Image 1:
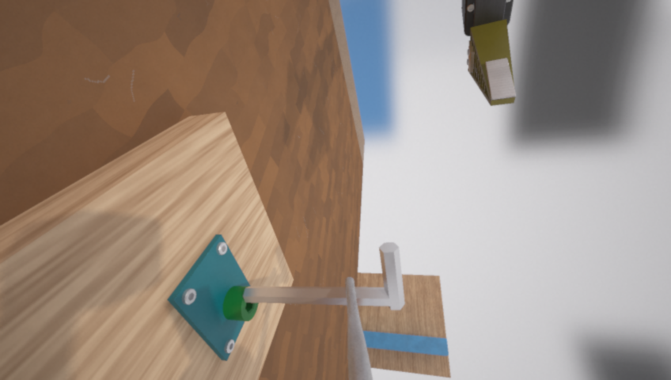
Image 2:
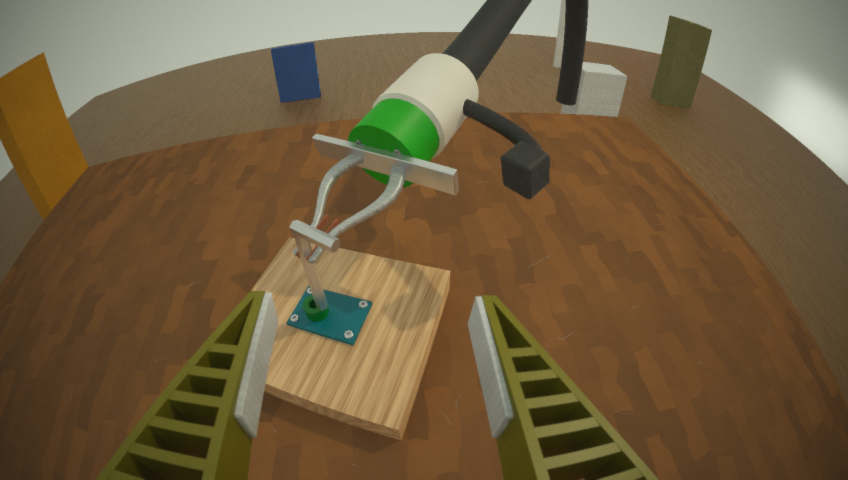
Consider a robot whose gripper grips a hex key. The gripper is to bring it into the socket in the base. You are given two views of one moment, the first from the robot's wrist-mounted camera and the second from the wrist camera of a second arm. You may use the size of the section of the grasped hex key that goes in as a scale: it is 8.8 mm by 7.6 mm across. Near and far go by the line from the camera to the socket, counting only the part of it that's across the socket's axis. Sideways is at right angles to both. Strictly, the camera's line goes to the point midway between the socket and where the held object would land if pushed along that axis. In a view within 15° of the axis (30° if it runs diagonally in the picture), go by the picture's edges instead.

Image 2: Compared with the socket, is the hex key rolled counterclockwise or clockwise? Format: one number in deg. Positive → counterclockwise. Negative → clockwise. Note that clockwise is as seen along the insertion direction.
-12.6
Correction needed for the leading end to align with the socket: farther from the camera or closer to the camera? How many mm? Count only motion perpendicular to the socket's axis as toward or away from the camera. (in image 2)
6.0 mm farther
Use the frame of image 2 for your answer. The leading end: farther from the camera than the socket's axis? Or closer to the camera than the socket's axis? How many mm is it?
6.0 mm closer
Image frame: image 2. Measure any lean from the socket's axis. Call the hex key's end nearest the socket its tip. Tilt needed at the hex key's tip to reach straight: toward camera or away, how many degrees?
Toward, 2.5°
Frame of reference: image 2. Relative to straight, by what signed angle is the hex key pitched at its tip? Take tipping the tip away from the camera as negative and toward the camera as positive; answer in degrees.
-2.5°
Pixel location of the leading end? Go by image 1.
(246, 294)
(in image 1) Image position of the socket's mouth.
(250, 303)
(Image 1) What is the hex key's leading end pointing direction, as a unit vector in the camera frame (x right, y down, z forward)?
[-0.96, 0.08, 0.26]
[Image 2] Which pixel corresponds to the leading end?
(322, 306)
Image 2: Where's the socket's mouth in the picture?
(314, 303)
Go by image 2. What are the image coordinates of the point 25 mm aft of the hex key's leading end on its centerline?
(316, 286)
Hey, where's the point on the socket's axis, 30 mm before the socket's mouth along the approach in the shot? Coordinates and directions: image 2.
(304, 277)
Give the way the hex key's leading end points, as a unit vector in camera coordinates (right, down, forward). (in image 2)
[-0.03, 0.71, 0.71]
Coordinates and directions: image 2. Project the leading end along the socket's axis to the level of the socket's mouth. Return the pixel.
(322, 306)
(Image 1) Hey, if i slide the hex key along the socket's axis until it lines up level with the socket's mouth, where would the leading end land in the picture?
(246, 294)
